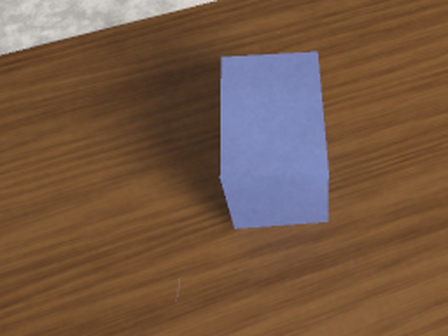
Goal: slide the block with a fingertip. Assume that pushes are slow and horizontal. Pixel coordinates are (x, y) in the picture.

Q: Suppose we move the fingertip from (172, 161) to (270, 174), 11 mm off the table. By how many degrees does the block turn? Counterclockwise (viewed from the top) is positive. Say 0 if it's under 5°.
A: 27
